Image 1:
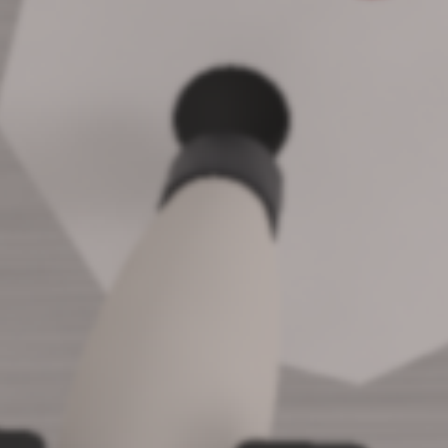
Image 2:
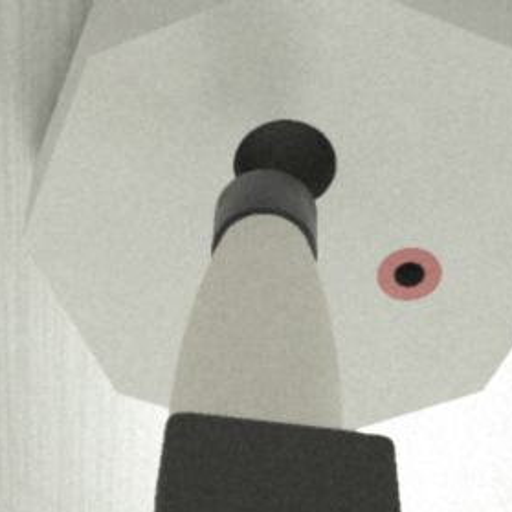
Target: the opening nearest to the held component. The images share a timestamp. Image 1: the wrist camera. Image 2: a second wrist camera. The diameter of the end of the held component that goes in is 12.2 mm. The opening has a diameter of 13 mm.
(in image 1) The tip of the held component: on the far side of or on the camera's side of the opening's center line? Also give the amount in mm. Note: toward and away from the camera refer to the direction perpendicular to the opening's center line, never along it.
Far side, 3 mm

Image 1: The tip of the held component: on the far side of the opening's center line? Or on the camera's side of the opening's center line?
Far side

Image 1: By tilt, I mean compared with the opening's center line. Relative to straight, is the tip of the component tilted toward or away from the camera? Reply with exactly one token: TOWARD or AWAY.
TOWARD

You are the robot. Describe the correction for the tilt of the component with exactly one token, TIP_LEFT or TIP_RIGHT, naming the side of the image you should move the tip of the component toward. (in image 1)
TIP_LEFT

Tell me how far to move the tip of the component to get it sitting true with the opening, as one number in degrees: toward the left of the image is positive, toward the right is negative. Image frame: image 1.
5°

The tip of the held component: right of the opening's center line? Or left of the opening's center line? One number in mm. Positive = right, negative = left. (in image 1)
0
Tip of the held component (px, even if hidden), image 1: (226, 183)
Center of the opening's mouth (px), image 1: (231, 120)
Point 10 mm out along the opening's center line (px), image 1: (229, 156)
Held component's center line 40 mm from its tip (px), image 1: (177, 385)
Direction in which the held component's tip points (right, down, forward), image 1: [0.06, -0.50, 0.86]
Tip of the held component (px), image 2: (266, 213)
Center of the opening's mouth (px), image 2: (285, 165)
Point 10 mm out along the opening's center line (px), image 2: (286, 211)
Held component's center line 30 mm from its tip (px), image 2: (258, 356)
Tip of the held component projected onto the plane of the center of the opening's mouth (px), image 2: (265, 161)
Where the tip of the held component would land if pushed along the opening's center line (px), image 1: (229, 142)
